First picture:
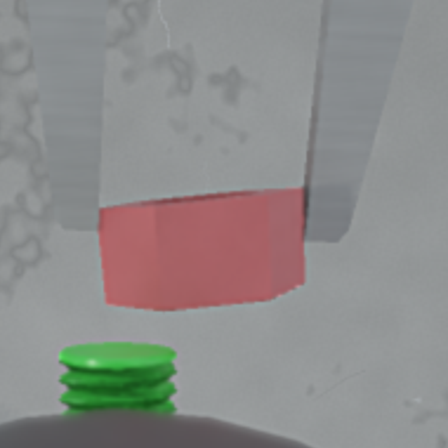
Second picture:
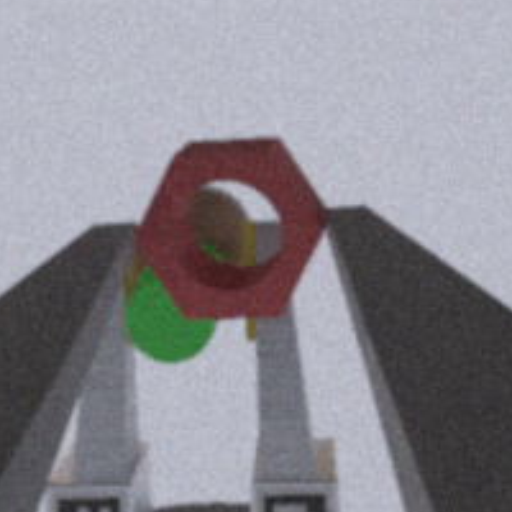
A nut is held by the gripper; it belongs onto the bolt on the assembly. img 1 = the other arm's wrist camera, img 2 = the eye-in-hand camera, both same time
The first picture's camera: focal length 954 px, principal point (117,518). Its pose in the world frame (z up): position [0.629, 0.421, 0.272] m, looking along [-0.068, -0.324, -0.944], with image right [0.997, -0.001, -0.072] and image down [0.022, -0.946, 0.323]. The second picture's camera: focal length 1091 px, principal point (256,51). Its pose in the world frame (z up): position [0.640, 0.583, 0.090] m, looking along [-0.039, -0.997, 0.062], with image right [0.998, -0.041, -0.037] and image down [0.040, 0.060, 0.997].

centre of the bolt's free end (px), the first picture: (117,349)
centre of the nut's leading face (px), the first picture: (205,294)
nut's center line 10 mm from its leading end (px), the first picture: (201,224)
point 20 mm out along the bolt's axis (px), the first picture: (117,187)
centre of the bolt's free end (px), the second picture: (169,319)
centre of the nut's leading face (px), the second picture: (240,215)
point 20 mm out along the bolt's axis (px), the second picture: (154,358)
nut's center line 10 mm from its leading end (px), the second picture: (230,230)
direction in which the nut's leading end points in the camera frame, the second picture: [0.14, -0.09, 0.99]
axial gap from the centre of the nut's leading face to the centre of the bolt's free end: 5.4 mm
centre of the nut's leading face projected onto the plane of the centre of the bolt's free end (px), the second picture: (241,209)
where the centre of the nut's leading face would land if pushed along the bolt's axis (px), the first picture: (204,331)
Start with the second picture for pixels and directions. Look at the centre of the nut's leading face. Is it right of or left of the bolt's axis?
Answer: right
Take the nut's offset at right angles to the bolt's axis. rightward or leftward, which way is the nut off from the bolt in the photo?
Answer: rightward
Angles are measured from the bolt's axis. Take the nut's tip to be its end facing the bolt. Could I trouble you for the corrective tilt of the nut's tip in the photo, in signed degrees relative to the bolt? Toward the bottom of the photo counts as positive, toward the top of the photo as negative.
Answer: +2°
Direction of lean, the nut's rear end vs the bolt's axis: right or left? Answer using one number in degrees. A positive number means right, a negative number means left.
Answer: -6
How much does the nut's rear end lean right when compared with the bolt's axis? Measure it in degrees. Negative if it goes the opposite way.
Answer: -6
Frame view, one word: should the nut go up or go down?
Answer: down
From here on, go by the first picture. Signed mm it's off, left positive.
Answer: -12.0 mm
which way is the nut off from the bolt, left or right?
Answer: right
